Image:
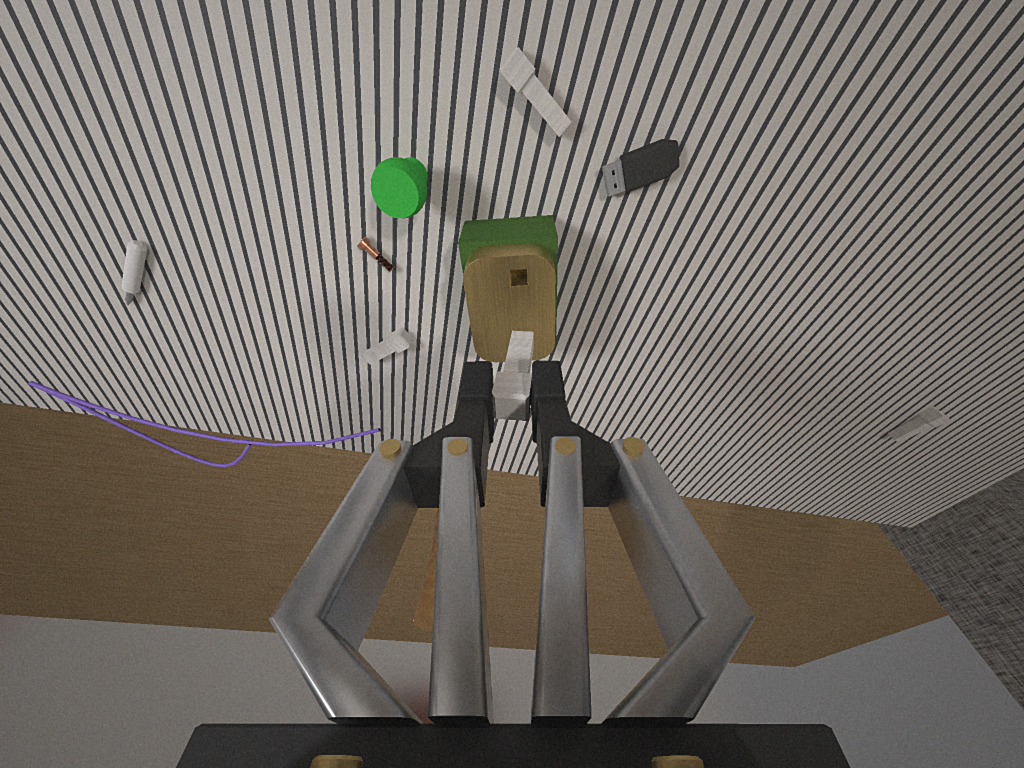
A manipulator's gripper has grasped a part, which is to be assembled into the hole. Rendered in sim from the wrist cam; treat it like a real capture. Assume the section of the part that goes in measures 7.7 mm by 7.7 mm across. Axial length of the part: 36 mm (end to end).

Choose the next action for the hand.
Swing the part's rear end 6.9° right, pivoting on its tip. Twist it 2.9° counterclockwise, as seen from its rear end. Move the part 0.9 mm left and 0.9 mm away from the camera. Then guide it straight in.
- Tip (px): (523, 339)
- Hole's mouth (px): (519, 277)
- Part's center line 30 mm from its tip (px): (512, 395)
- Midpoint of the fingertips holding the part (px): (512, 385)
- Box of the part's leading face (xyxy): [512, 330, 533, 348]
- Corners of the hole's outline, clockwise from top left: (510, 270), (527, 269), (527, 285), (511, 286)
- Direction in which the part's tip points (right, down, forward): [0.12, -0.67, 0.73]
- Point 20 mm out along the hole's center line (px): (519, 297)
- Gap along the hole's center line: 53.6 mm
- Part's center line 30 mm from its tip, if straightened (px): (524, 395)
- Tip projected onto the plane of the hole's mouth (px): (521, 276)
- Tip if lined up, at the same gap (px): (520, 341)
